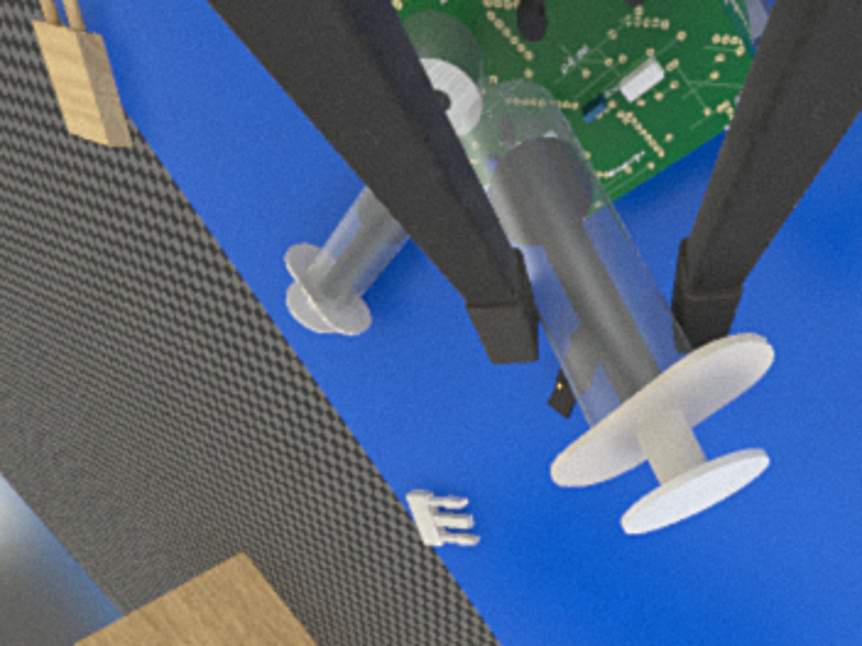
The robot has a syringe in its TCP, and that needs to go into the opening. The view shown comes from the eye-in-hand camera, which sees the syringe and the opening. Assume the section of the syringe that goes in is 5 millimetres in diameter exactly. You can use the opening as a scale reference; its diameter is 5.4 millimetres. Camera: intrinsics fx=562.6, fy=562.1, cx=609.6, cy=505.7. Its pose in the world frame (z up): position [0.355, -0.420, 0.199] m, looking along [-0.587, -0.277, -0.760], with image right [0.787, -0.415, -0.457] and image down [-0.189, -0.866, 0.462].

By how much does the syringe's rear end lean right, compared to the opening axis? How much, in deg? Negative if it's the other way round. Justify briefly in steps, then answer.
Tip at (485, 84)
50 mm back along its center line: (577, 264)
If it were straight, that would be at (484, 287)
The difference has a component of 89.6 px right
At about 5.21 px/mm, that's 89.6 / 5.21 = 17.2 mm
Its rear end leans asin(17.2 / 50) = 20° that way, so its tip points left
=> 20
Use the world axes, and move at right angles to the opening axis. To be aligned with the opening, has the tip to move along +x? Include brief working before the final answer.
Move right ≈ -9.7 mm, along [0.60, -0.49, -0.63]
Move to the far side ≈ 6.7 mm, along [-0.80, -0.37, -0.48]
x: -9.7 × 0.6 + 6.7 × -0.8 = -11.2 mm
=> no
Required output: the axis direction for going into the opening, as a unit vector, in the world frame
[0.00, 0.79, -0.61]
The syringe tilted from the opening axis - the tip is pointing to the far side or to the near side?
far side
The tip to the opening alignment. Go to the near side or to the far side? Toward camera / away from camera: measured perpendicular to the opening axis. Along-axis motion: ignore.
far side
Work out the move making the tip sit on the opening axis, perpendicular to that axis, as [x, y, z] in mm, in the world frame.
[-11.2, 2.3, 3.0]
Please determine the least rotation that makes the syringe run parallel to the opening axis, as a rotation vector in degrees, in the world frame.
[-12, -11, -14]
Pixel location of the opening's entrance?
(439, 100)
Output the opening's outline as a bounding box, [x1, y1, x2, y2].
[426, 89, 451, 112]
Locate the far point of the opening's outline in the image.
(439, 111)
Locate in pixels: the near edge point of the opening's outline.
(438, 89)
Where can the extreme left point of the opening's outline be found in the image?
(426, 98)
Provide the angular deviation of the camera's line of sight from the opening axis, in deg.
41 degrees
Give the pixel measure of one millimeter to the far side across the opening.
4.1
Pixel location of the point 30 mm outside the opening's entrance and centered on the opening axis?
(435, 214)
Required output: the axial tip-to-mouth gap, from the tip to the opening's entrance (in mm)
0.9 mm
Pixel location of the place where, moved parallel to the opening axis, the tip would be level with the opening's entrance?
(485, 81)
